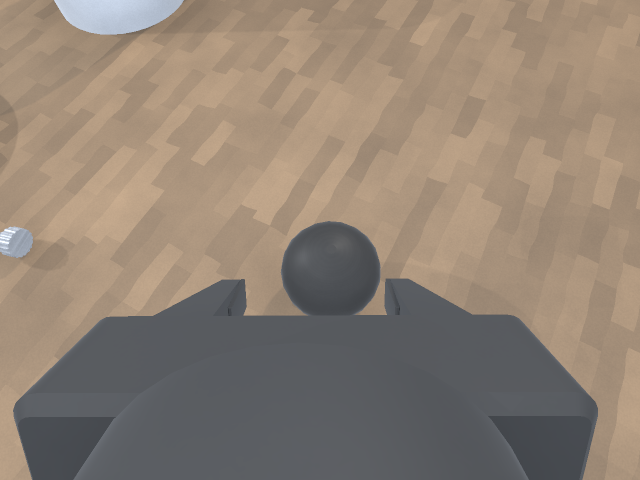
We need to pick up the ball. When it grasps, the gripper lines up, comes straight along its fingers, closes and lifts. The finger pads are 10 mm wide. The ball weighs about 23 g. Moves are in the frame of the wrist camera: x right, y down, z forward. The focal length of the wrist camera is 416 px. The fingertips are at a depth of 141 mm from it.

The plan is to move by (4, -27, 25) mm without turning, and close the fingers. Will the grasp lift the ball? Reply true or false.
false

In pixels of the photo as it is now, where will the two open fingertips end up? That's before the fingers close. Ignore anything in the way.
(267, 216) and (385, 215)

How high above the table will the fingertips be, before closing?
41 mm
